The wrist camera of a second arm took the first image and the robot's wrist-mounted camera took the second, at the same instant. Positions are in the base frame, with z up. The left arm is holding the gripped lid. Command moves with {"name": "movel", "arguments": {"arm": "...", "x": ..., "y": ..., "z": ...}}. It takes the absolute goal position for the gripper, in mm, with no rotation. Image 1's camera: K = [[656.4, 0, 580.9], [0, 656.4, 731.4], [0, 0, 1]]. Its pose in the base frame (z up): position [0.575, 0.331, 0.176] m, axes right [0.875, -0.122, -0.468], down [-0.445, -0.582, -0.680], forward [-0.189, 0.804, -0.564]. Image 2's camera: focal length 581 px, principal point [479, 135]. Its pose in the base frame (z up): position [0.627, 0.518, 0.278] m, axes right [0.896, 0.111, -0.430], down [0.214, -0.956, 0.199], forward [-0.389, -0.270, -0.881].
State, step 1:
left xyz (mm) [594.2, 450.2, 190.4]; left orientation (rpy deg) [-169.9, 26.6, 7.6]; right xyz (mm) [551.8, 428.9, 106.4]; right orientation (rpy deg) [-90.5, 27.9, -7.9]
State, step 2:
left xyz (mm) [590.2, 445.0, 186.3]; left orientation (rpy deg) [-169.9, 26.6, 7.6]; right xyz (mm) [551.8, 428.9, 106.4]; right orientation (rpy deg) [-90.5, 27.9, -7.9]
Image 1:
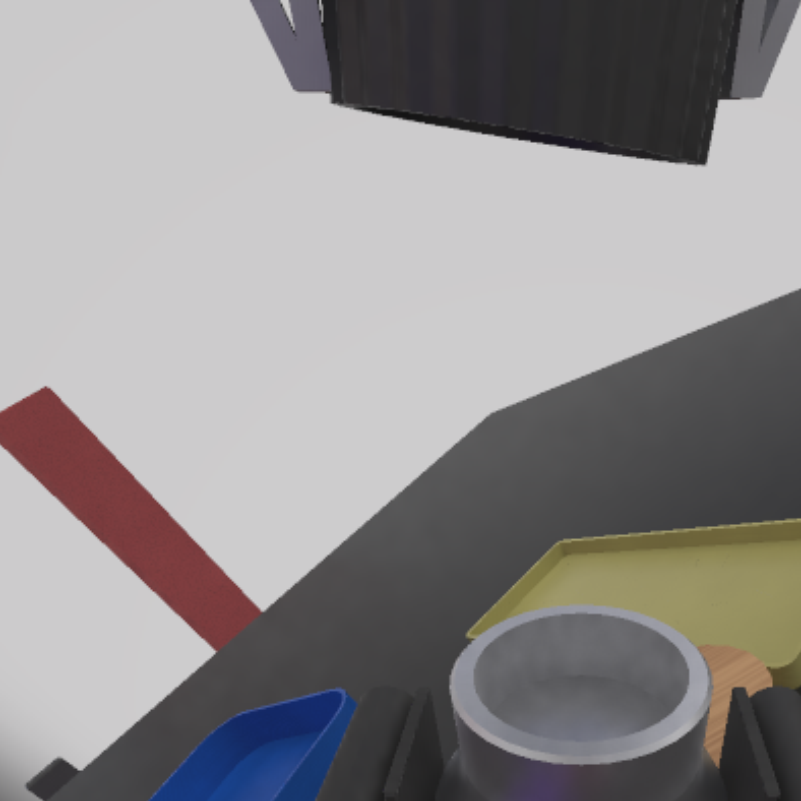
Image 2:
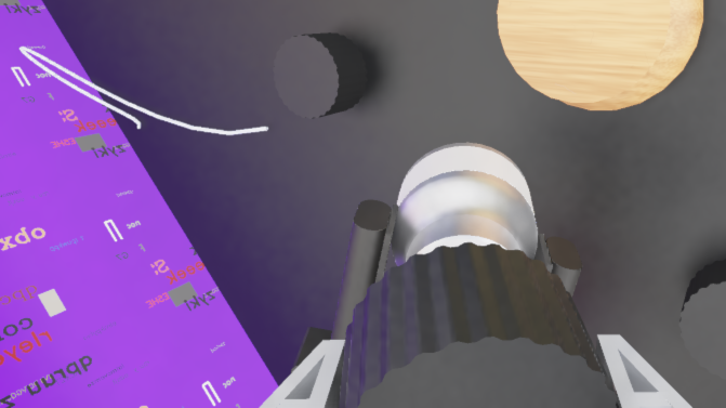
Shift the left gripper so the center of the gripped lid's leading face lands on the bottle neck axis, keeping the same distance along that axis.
{"name": "movel", "arguments": {"arm": "left", "x": 591.7, "y": 412.5, "z": 182.1}}
